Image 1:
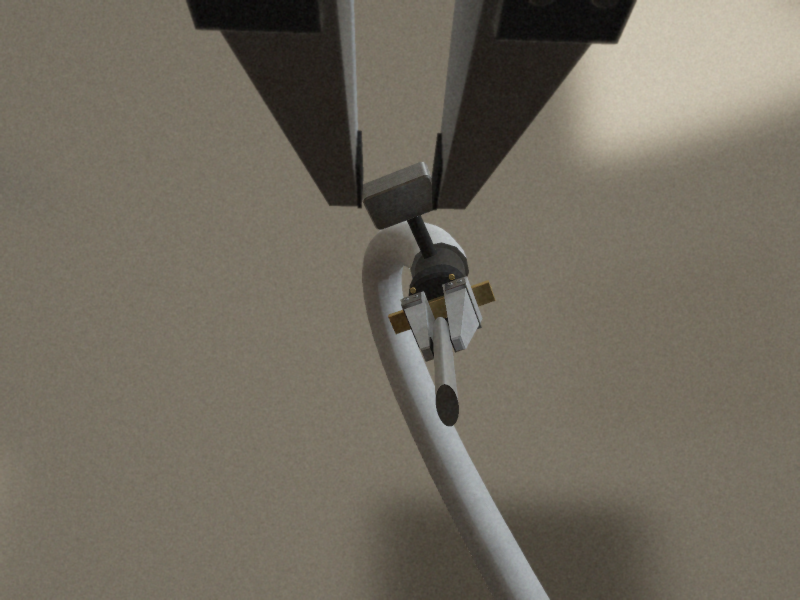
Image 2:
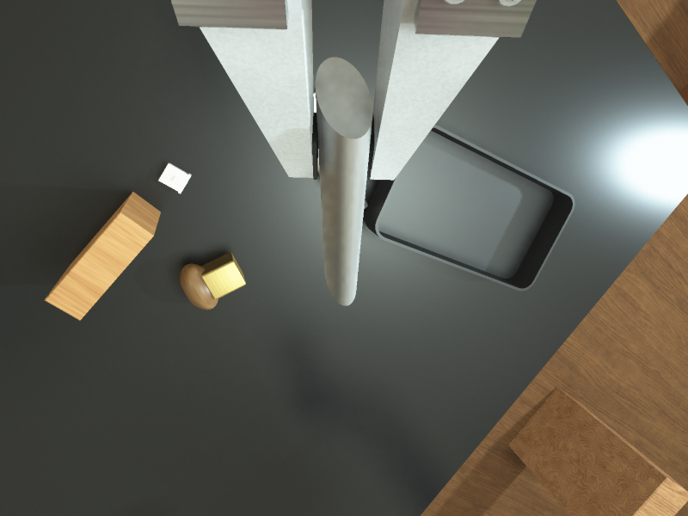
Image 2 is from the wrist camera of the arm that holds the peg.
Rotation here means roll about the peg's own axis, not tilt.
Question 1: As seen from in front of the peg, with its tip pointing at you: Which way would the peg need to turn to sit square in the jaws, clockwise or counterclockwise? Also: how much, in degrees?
13° counterclockwise

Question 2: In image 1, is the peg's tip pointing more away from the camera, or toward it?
Toward

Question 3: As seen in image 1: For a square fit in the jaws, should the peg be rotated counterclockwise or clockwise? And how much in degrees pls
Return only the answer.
13° counterclockwise

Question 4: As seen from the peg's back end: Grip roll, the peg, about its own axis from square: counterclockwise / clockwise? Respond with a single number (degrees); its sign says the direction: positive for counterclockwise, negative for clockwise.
13
